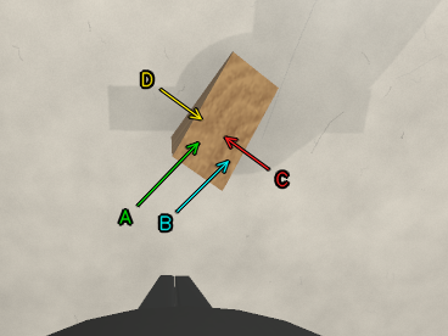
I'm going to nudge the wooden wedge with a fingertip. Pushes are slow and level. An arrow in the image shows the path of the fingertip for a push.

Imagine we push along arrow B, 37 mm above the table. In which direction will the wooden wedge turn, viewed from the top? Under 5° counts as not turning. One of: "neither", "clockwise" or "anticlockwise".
anticlockwise
